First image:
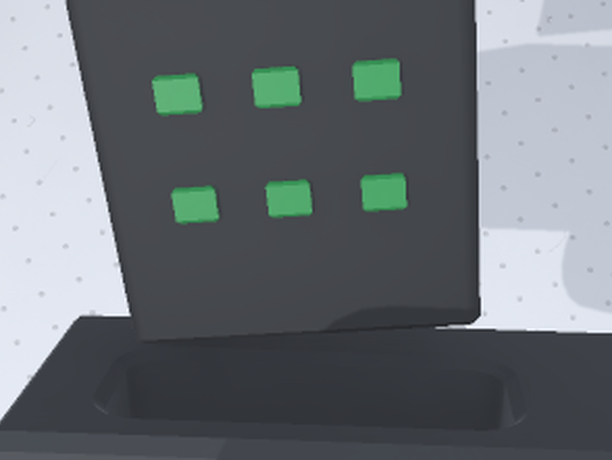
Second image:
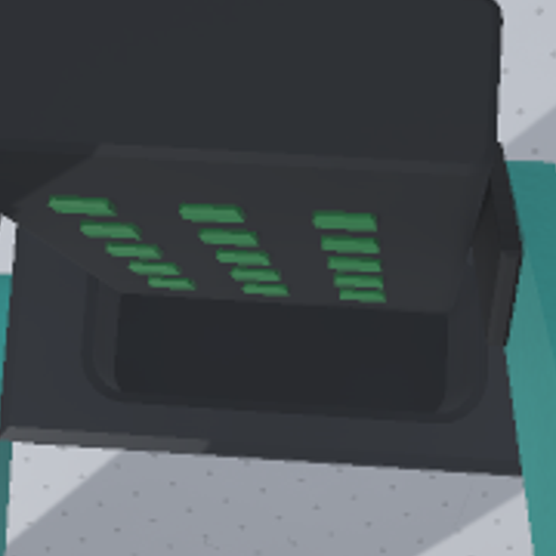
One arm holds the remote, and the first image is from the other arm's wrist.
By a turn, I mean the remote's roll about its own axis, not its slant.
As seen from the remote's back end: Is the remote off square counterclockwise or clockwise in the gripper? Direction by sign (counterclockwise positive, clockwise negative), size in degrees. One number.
-2.1
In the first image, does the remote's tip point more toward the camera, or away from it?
Away
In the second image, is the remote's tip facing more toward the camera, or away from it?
Away
